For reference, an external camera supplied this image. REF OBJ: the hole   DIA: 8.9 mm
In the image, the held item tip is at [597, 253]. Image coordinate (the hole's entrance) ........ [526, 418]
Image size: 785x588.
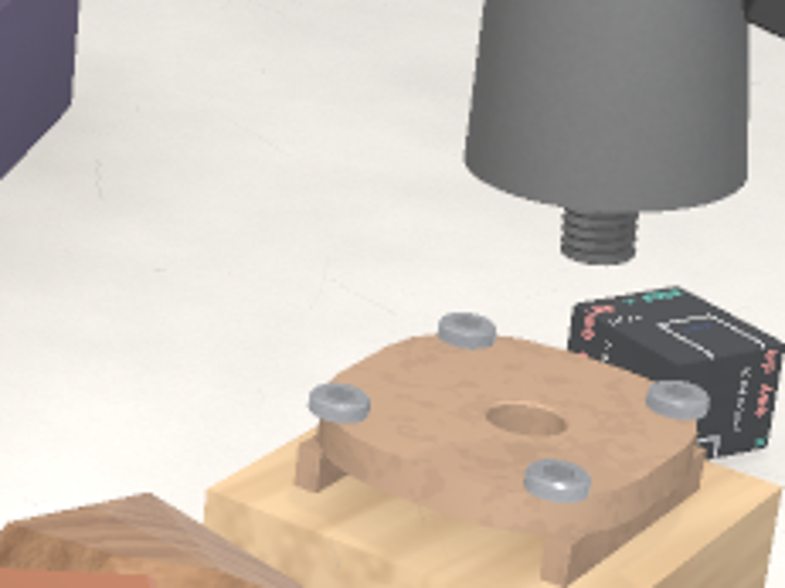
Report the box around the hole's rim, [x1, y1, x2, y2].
[487, 401, 566, 435]

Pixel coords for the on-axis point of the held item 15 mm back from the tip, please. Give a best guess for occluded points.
[607, 120]

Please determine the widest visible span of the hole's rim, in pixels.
80

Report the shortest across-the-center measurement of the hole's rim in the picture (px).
31

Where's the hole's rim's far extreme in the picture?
[529, 402]

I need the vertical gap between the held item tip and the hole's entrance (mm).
25.5

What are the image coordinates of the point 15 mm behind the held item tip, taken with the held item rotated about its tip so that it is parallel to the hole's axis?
[617, 121]

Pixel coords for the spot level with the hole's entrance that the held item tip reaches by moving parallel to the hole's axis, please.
[565, 468]

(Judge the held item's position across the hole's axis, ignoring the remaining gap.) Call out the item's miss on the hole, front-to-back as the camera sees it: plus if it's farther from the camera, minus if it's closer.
-11.7 mm

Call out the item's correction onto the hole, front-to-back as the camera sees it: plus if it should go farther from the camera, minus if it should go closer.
+11.7 mm

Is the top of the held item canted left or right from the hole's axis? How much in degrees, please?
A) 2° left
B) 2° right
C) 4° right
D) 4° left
D

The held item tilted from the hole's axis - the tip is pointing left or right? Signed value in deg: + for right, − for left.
+4

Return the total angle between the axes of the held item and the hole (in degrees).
4
